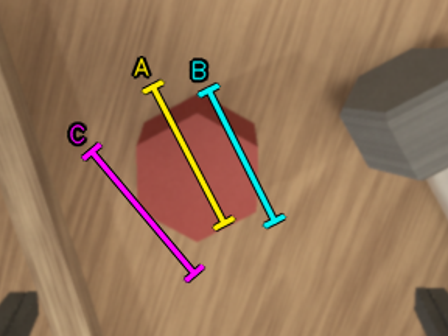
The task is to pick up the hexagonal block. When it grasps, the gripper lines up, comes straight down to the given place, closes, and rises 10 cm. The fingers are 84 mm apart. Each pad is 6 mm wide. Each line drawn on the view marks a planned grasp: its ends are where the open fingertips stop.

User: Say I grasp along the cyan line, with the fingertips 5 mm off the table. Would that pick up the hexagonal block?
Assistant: No.
